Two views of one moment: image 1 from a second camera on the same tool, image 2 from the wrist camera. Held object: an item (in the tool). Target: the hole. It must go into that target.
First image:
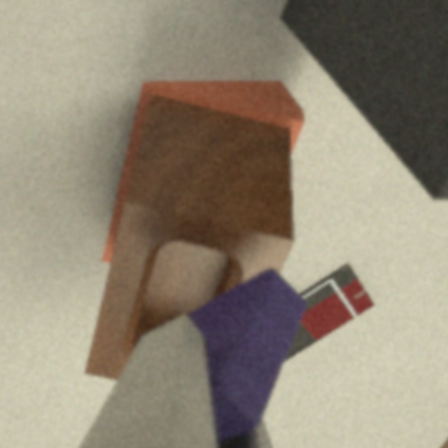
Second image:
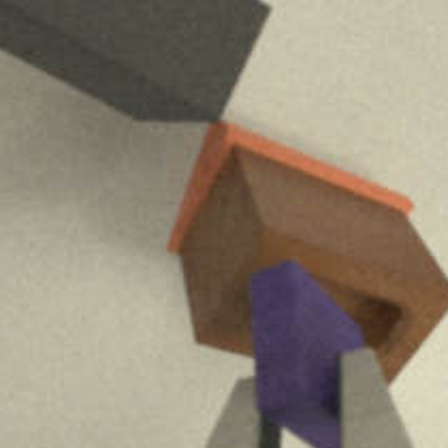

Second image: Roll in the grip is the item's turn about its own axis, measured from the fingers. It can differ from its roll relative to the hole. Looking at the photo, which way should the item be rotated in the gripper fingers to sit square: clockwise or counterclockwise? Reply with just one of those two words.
clockwise

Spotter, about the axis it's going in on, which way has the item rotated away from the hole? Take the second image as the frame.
Clockwise

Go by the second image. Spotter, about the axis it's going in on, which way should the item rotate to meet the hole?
Counterclockwise

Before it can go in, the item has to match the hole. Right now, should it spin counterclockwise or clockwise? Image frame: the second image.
counterclockwise

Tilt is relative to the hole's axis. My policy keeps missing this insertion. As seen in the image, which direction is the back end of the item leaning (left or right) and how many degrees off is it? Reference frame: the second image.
Left, 13 degrees

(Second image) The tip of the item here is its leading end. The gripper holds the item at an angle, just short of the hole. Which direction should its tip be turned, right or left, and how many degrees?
Left, 13 degrees

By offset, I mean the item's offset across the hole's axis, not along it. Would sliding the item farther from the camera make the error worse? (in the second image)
No

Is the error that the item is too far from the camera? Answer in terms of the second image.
No

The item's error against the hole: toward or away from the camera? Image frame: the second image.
Toward

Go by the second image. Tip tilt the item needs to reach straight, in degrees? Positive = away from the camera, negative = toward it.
+12°

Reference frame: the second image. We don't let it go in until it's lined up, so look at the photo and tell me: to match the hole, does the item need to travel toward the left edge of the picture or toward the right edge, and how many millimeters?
Toward the right edge, 3.2 mm
